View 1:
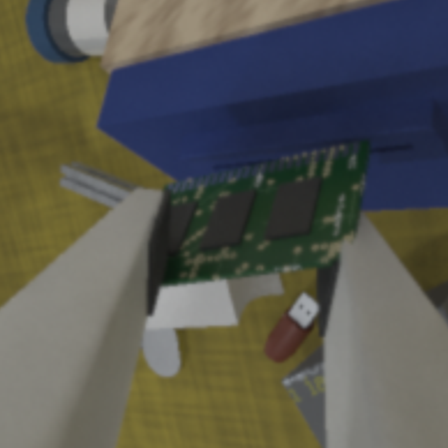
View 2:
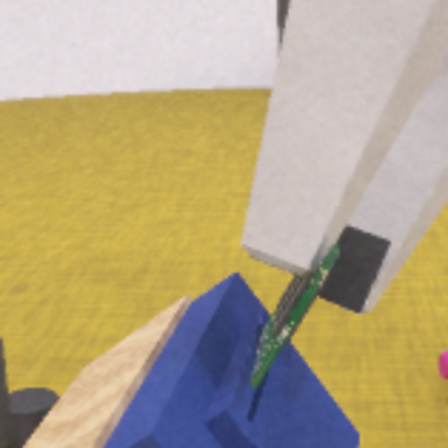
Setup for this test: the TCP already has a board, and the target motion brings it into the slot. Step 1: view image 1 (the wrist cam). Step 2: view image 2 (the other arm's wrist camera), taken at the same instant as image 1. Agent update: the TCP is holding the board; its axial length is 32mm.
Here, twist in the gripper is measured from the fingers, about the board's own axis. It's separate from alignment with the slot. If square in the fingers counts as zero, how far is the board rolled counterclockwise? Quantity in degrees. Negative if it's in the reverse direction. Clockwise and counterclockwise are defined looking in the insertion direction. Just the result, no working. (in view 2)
30
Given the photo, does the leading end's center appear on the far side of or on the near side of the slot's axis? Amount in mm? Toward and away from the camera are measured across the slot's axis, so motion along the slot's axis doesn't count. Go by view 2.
8 mm to the near side
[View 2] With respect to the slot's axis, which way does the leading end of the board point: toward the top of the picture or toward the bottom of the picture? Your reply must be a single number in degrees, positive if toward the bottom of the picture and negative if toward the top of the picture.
25
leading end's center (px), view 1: (260, 166)
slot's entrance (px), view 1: (302, 158)
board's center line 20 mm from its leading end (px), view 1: (238, 232)
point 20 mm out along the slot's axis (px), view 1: (288, 245)
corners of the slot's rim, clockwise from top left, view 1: (210, 166), (410, 144), (414, 148), (215, 169)
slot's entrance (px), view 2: (264, 374)
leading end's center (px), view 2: (259, 356)
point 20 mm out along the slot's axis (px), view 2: (334, 329)
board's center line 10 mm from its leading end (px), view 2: (282, 319)
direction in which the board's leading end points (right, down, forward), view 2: [-0.51, 0.81, 0.28]
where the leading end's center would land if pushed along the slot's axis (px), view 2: (245, 365)
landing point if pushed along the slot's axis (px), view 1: (263, 149)
